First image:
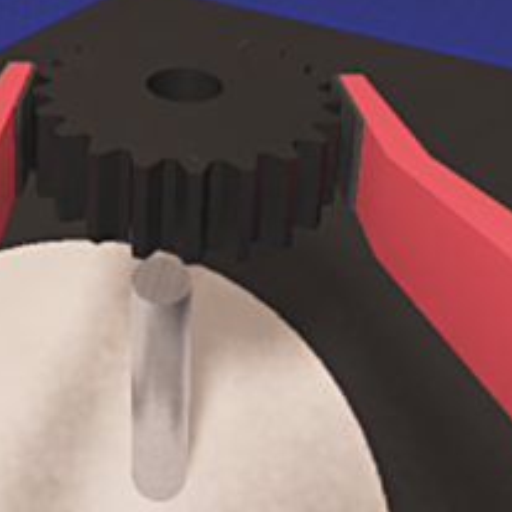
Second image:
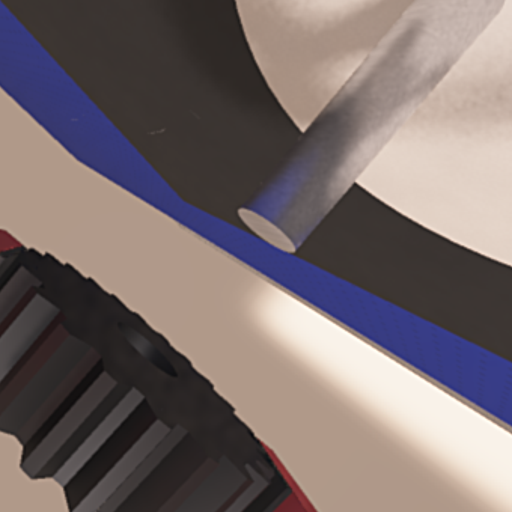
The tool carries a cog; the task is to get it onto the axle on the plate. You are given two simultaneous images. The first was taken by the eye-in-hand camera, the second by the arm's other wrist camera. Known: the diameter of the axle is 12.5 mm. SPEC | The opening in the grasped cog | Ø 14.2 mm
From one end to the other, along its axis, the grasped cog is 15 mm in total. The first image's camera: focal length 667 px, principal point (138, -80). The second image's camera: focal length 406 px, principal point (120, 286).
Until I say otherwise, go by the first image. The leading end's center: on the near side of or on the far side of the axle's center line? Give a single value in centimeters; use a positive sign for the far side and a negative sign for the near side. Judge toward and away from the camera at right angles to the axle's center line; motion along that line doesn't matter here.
-0.3
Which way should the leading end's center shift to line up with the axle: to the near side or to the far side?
Far side
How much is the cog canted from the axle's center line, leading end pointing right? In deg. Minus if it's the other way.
-1
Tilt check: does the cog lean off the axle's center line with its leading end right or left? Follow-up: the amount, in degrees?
Left, 1 degree
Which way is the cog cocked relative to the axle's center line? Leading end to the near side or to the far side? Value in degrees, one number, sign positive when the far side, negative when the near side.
-2
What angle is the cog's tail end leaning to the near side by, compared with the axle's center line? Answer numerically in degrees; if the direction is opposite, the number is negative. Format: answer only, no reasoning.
-2
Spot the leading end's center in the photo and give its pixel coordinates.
(181, 160)
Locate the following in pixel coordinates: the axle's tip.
(161, 280)
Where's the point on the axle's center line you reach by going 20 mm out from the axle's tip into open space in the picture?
(162, 195)
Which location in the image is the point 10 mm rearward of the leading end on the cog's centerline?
(183, 111)
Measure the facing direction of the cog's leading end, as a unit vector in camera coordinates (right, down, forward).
[-0.02, 0.98, 0.21]
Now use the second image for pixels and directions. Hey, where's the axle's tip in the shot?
(265, 230)
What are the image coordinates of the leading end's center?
(147, 349)
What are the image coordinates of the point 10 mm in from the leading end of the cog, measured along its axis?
(111, 389)
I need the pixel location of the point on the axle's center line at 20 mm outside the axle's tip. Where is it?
(194, 314)
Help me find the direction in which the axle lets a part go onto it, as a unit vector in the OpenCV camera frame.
[0.63, -0.77, -0.08]
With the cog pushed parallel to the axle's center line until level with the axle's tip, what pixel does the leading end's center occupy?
(258, 217)
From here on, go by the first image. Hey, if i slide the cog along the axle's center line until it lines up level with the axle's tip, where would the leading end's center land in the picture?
(178, 292)
